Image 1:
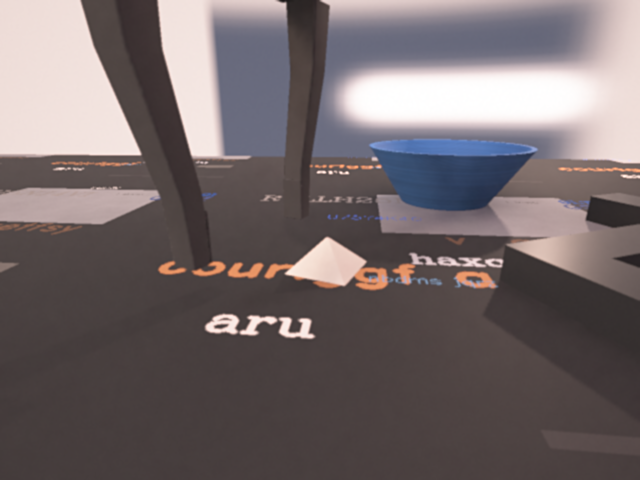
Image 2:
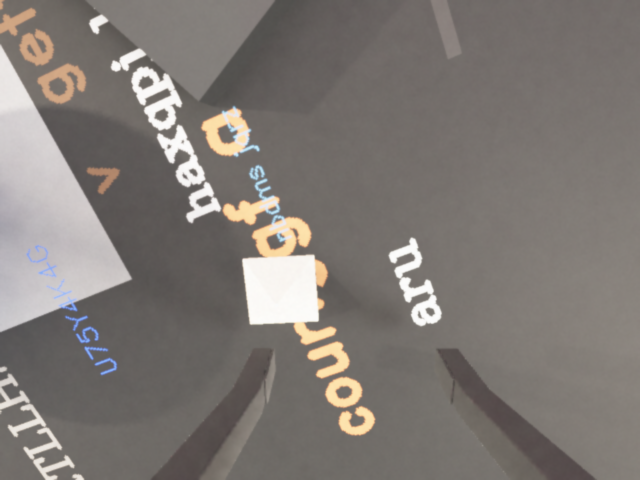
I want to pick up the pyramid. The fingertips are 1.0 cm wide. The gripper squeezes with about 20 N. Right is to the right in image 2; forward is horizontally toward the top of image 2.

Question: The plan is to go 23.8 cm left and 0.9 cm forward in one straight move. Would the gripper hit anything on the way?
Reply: Yes.
